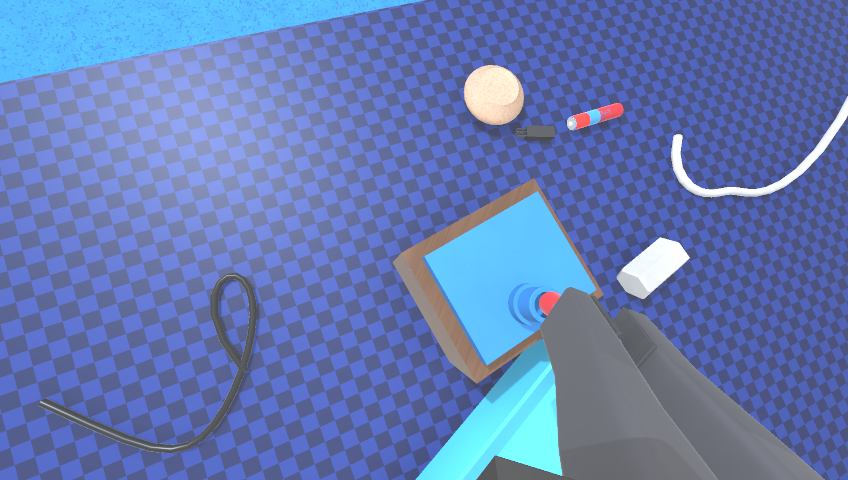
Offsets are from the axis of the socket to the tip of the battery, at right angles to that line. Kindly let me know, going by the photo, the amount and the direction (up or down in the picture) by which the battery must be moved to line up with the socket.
Down, 1.2 mm
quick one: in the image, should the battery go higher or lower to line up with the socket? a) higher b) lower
b
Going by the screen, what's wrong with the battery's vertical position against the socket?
It's high
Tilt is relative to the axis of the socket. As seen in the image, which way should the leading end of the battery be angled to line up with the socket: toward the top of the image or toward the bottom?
bottom
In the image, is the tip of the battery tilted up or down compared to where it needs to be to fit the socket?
up
